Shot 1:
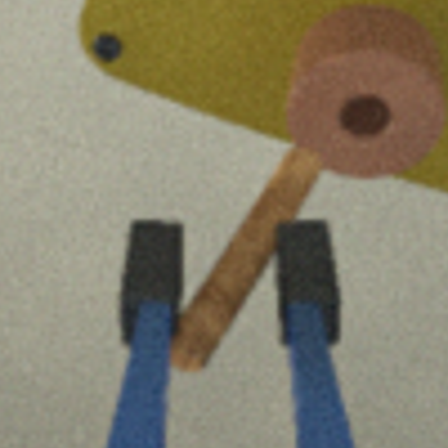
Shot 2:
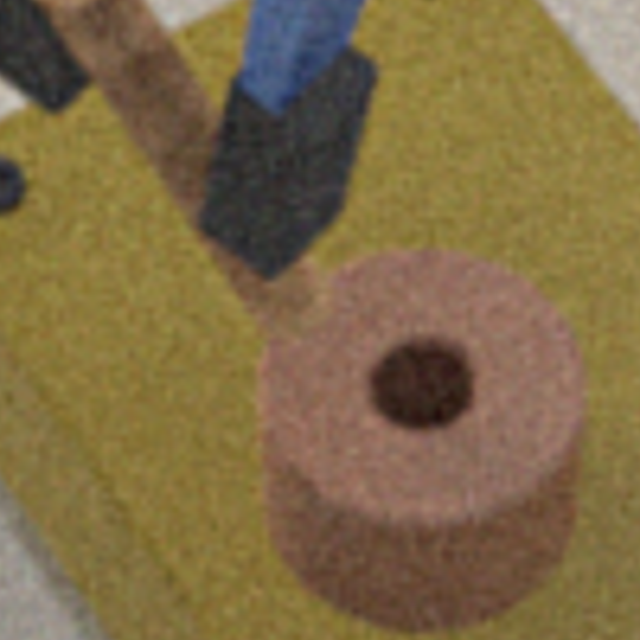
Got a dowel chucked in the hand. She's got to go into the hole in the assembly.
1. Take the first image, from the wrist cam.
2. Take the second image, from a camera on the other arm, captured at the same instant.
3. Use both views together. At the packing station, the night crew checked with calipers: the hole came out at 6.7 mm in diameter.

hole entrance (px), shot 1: (366, 118)
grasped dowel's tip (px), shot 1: (304, 160)
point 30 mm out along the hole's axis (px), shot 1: (361, 265)
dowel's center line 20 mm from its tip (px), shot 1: (238, 269)
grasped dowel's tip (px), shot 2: (295, 307)
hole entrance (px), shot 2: (422, 382)
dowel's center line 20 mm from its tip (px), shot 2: (172, 120)
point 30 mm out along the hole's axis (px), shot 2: (424, 108)
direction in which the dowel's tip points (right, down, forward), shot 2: [0.34, 0.49, 0.80]
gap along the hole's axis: 5.6 mm
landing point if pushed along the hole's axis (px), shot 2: (296, 355)
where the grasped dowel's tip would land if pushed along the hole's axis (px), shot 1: (307, 137)

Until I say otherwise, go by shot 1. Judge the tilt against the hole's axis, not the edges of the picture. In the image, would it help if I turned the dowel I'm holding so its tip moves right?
No

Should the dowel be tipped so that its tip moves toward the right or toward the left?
Its tip should move toward the left.

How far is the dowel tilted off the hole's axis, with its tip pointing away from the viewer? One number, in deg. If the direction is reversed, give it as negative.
-11

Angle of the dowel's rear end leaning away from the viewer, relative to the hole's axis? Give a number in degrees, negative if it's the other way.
11

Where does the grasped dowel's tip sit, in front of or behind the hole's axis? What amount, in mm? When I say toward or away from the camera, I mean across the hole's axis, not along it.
3.5 mm behind

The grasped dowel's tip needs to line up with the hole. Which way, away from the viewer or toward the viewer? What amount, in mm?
3.5 mm toward

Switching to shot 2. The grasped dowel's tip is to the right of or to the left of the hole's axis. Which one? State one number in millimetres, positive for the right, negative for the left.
-7.9

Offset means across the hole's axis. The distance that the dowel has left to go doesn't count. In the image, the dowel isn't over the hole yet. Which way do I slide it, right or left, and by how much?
Right, 7.9 mm
